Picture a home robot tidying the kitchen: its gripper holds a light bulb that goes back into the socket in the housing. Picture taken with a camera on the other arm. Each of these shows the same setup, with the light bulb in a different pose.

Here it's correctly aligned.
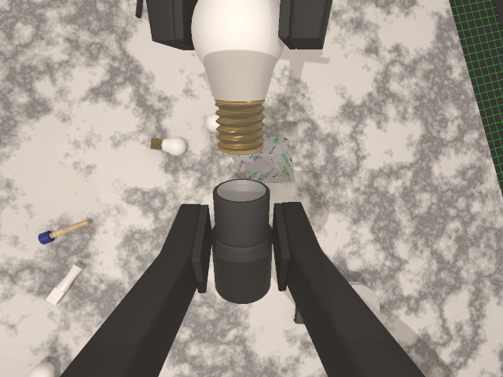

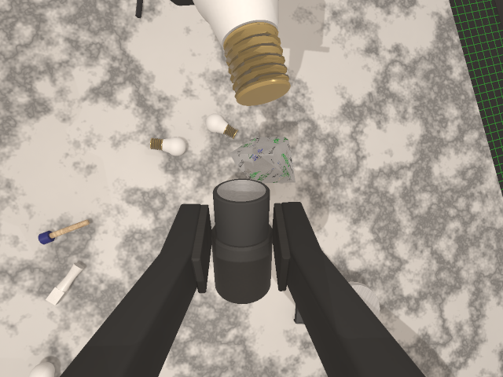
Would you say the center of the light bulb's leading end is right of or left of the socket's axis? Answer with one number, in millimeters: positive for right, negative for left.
6.0

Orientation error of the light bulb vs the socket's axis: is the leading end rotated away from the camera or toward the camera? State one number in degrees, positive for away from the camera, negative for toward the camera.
-26.3

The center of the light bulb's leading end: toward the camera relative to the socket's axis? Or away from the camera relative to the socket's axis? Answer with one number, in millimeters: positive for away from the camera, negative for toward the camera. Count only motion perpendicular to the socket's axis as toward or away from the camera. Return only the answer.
-7.6

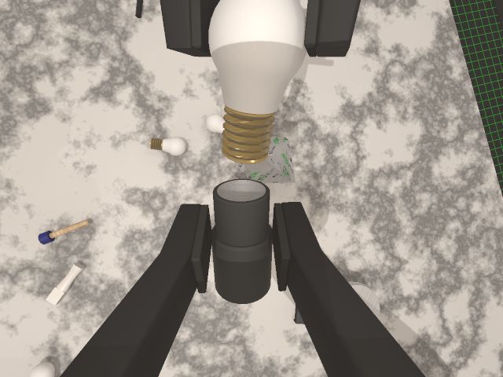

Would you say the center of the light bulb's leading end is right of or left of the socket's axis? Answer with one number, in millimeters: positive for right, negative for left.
1.1

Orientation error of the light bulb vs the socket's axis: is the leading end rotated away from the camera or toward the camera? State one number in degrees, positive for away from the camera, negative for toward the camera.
7.4

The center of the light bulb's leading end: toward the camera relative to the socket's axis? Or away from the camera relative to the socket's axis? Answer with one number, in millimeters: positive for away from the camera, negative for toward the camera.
-1.2
